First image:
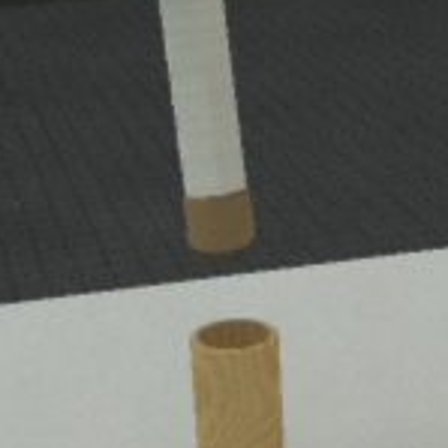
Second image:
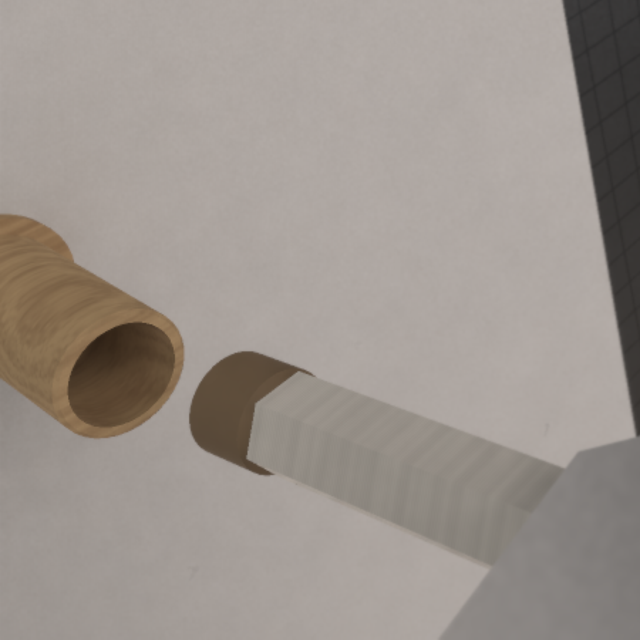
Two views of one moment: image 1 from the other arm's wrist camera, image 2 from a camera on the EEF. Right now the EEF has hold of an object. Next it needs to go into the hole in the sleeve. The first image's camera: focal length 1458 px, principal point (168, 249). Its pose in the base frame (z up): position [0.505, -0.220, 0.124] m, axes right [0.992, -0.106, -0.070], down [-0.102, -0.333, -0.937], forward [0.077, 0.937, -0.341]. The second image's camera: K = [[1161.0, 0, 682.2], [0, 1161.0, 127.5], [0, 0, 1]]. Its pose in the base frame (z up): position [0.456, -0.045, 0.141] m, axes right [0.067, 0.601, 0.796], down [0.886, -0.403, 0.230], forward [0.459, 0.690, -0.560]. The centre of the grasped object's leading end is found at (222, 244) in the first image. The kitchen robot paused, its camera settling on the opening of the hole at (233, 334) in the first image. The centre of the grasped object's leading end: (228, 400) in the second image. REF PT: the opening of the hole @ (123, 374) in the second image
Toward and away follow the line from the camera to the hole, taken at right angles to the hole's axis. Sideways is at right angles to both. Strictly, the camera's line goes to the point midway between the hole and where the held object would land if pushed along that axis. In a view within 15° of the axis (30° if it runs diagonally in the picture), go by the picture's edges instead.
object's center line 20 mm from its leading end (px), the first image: (206, 121)
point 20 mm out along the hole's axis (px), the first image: (226, 216)
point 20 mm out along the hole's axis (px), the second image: (232, 447)
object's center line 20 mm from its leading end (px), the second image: (368, 456)
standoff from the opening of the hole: 14.1 mm
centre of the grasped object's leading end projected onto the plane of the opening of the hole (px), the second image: (153, 352)
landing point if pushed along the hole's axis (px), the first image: (227, 326)

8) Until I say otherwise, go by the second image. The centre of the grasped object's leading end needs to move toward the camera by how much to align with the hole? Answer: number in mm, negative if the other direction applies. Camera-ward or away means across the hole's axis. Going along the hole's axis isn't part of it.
+1.3

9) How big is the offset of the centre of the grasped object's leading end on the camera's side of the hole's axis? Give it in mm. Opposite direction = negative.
-1.3

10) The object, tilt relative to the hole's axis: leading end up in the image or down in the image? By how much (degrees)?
7 degrees down

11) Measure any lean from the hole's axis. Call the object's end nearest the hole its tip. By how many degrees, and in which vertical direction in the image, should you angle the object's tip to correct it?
7° up

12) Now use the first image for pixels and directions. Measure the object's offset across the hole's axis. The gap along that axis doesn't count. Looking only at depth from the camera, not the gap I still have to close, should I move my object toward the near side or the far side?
Toward the near side.

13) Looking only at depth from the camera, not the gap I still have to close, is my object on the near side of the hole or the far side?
It's on the far side.

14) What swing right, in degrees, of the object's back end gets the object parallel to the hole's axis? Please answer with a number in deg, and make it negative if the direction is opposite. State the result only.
+4

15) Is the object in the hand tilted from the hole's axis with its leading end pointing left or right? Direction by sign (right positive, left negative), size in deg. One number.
+4
